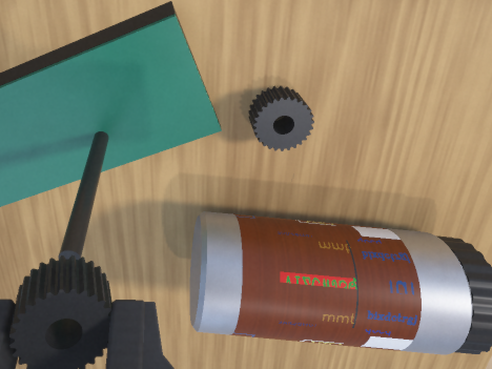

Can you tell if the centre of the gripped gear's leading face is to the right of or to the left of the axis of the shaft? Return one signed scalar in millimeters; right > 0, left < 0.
+1.3
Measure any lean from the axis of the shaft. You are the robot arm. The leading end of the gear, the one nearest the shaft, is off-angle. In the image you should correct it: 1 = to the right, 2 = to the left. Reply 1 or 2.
1
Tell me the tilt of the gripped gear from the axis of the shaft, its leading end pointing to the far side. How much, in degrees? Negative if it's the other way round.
+19
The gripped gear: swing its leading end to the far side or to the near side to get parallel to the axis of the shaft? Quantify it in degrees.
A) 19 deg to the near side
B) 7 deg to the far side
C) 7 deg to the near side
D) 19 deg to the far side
A
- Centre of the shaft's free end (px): [69, 258]
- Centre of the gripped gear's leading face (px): [64, 295]
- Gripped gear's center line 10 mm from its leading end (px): [64, 322]
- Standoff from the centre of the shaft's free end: 12.2 mm
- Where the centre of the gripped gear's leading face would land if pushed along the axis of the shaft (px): [73, 258]
